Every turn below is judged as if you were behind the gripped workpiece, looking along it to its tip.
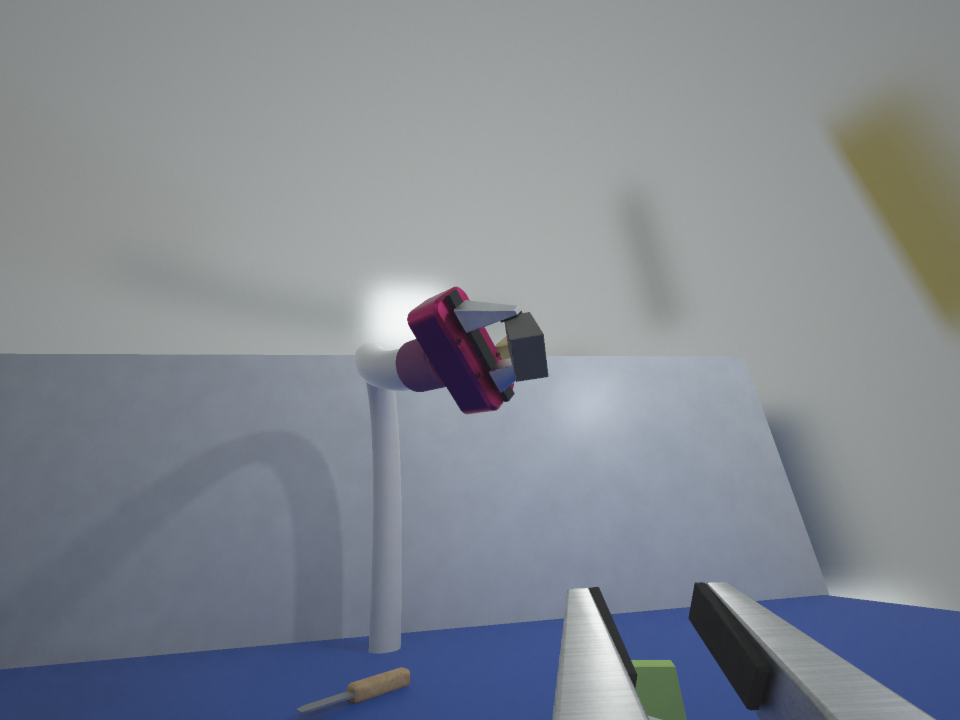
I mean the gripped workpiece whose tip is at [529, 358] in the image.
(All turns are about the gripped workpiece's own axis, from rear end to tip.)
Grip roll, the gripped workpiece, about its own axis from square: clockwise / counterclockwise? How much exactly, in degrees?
19° counterclockwise

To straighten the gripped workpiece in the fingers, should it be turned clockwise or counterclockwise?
Clockwise
